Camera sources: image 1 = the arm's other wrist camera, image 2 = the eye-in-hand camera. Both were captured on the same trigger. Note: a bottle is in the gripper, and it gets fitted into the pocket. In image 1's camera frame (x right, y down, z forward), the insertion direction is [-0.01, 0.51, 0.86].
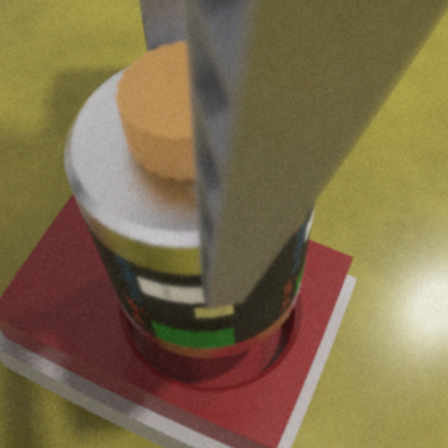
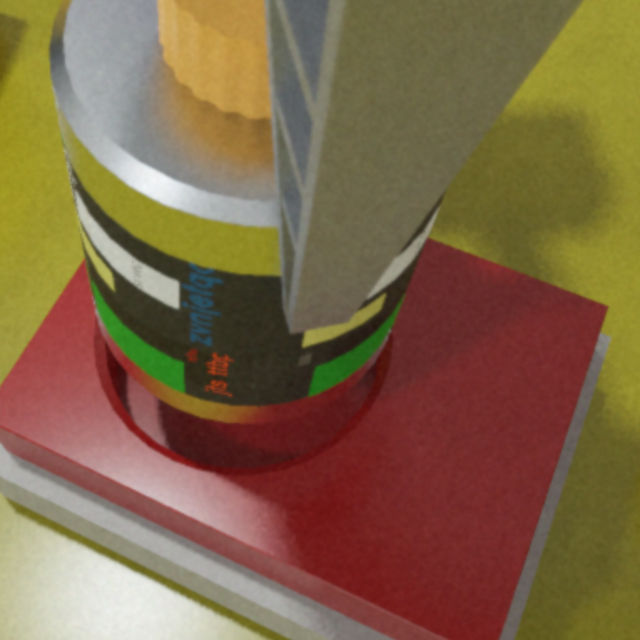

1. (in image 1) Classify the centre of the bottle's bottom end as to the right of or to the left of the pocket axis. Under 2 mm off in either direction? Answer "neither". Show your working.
Bottom at [208, 273], pocket at [210, 303]
Gap along the axis ≈ 18.9 mm
Pushed straight in, it lands at [207, 302]
Its miss has a component of 4.0 px to the left
Scale that way ≈ 3.09 px/mm
Offset = 4.0 / 3.09 = 1.3 mm
=> neither
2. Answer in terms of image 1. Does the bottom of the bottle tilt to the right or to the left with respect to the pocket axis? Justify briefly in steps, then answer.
Bottom at [208, 273]
50 mm back along its center line: [196, 168]
If it were straight, that would be at [215, 163]
The difference has a component of 18.7 px to the left
At about 4.48 px/mm, that's 18.7 / 4.48 = 4.2 mm
Its upper end leans asin(4.2 / 50) = 5° that way, so its bottom points to the right
=> right
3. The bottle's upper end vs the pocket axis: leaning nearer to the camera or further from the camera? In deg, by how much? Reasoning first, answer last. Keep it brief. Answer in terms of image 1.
Bottom at [208, 273]
50 mm back along its center line: [196, 168]
If it were straight, that would be at [215, 163]
The difference has a component of 4.8 px nearer to the camera
At about 3.42 px/mm, that's 4.8 / 3.42 = 1.4 mm
Its upper end leans asin(1.4 / 50) = 2° that way, so its bottom points further from the camera
=> 2° nearer
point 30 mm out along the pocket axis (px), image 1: [214, 255]
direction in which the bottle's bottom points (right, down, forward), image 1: [0.07, 0.49, 0.87]
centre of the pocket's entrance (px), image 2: [243, 328]
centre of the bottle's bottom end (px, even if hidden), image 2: [245, 286]
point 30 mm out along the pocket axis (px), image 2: [236, 252]
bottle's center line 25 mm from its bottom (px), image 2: [253, 209]
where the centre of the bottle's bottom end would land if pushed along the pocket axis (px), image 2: [249, 331]
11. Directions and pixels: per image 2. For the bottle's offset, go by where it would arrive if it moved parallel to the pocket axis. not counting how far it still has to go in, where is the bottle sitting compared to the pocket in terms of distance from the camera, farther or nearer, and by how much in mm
nearer, 0.7 mm
